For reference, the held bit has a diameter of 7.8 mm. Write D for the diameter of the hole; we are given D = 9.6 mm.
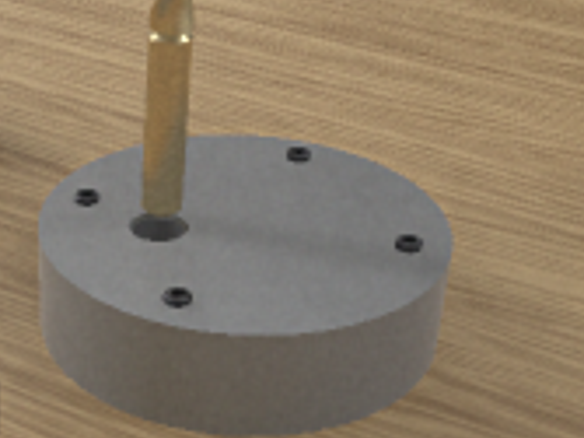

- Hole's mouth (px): (158, 226)
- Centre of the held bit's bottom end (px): (161, 208)
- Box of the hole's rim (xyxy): [132, 214, 184, 239]
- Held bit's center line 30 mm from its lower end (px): (169, 56)
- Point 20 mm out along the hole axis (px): (161, 127)
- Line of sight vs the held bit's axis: 61 degrees
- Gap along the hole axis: 1.7 mm
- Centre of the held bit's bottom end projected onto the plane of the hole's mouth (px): (161, 217)
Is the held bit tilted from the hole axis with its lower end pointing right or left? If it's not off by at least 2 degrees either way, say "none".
none
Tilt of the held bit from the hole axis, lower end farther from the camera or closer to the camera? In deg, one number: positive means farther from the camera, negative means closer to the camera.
1
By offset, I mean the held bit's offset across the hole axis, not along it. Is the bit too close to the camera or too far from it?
Too far
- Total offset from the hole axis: 3.8 mm
